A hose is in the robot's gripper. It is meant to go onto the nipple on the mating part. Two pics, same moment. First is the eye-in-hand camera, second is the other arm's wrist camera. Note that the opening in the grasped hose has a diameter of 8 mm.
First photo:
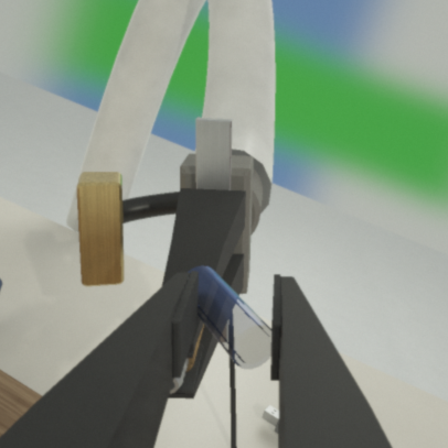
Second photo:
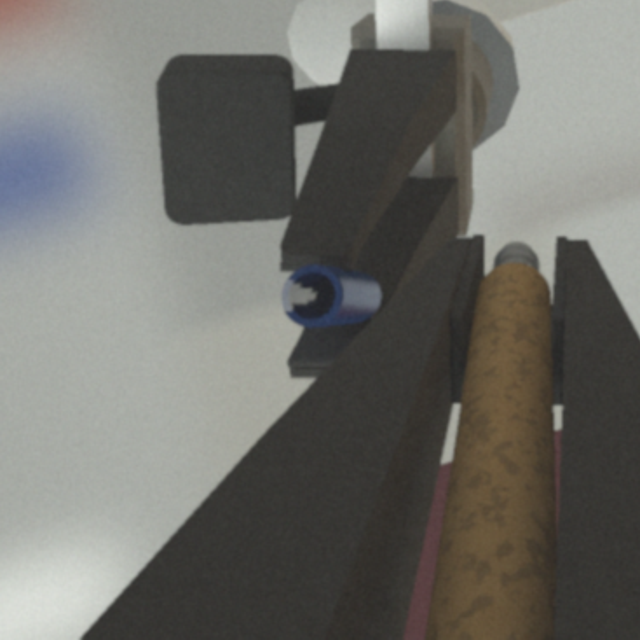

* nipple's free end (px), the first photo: (168, 385)
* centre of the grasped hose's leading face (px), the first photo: (199, 283)
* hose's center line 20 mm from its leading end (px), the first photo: (228, 317)
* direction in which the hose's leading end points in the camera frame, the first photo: [-0.49, -0.26, 0.83]
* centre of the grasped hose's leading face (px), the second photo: (312, 295)
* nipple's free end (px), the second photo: (516, 257)
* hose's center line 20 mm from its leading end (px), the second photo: (339, 296)
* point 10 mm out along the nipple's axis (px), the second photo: (518, 232)
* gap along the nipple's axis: 4.6 mm
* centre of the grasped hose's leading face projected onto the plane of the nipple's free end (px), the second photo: (304, 308)
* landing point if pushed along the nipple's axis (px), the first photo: (201, 276)

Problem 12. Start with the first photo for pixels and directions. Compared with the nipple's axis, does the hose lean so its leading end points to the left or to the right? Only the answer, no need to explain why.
left

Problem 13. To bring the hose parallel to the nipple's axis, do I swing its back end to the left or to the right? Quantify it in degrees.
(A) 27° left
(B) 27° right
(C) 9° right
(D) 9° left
A

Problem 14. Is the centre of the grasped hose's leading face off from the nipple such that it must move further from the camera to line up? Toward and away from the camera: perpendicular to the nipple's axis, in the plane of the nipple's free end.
yes

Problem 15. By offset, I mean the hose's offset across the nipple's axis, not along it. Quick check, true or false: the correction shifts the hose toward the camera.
False

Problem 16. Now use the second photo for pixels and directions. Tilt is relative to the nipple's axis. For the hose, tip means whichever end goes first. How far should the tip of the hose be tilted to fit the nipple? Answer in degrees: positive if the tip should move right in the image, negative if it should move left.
+9°
